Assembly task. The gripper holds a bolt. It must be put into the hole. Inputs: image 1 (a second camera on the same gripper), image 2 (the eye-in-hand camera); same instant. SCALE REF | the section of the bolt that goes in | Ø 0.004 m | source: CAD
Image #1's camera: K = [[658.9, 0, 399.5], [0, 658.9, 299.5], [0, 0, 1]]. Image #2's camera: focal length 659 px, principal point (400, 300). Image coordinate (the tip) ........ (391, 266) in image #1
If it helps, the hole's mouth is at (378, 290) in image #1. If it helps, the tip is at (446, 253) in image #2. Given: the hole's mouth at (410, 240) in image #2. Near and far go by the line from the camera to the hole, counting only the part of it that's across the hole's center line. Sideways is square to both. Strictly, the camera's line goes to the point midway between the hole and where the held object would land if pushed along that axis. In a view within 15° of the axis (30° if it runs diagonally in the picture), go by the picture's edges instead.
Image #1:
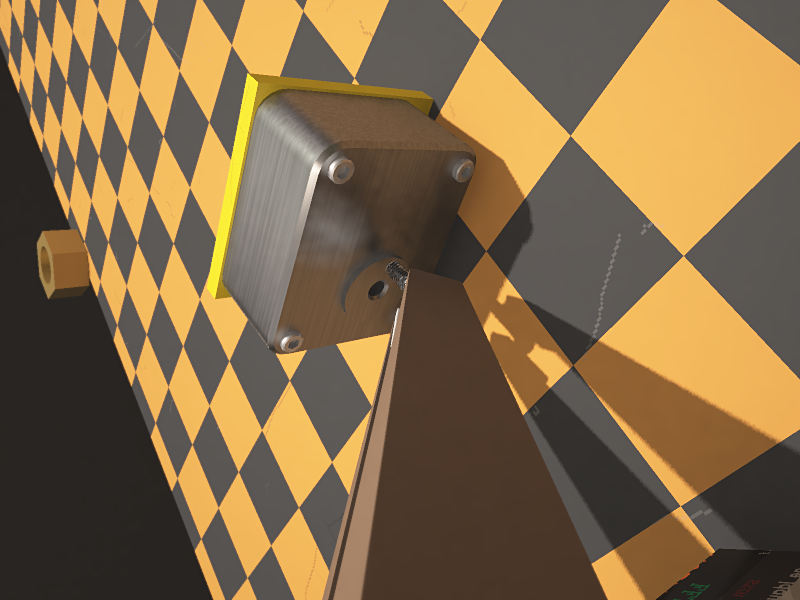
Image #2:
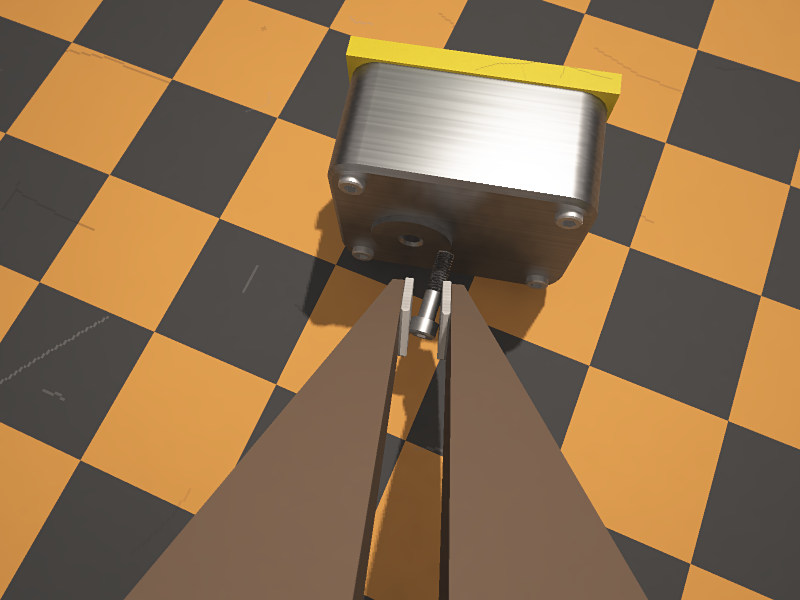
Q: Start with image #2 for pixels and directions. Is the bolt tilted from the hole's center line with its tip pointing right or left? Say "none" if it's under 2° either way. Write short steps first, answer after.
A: Tip at (446, 253)
10 mm back along its center line: (433, 295)
If it were straight, that would be at (438, 295)
The difference has a component of 5.3 px left
At about 4.56 px/mm, that's 5.3 / 4.56 = 1.2 mm
Its tail end leans asin(1.2 / 10) = 7° that way, so its tip points right
Answer: Right
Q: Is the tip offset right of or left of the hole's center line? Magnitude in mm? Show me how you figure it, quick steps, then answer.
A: Tip at (446, 253), hole at (410, 240)
Gap along the axis ≈ 2.1 mm
Pushed straight in, it lands at (447, 245)
Its miss has a component of 37.1 px right
Scale that way ≈ 4.43 px/mm
Offset = 37.1 / 4.43 = 8.4 mm
Answer: Right, 8.4 mm
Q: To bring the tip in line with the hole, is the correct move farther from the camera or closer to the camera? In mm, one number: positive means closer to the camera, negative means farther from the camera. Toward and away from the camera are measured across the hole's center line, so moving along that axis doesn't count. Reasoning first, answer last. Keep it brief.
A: Image #2: tip at (446, 253), hole at (410, 240)
Image #1: tip at (391, 266), hole at (378, 290)
Let g be the gap along the axis, d the offset away from image #2's camera, and s the offset to the right in image #2
s ≈ 8.4 mm
In image #2 it looks 1.3 mm out along the axis: 0.91 g + 0.41 d - 0.01 s = 1.3
In image #1 it looks 6.0 mm across the axis (right is positive): 0.61 d + 0.79 s = 6.0
Solving: g = 2.0 mm, d = -1.0 mm
Answer: -1.0
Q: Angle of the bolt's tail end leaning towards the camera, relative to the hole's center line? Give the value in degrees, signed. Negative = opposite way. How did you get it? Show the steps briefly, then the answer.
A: If it were straight, the bolt would be seen about 66° from end-on
It's seen about 72° from end-on
Its tail end leans 72 - 66 = 6° farther from the camera, so its tip points closer to the camera
Answer: -6
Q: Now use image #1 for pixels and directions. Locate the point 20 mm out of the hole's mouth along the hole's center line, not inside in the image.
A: (428, 343)
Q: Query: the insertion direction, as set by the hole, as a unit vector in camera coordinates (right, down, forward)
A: [-0.57, -0.59, 0.57]
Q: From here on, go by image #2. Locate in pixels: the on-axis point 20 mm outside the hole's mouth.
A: (394, 323)
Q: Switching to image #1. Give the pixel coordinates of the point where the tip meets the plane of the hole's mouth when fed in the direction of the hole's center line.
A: (386, 261)
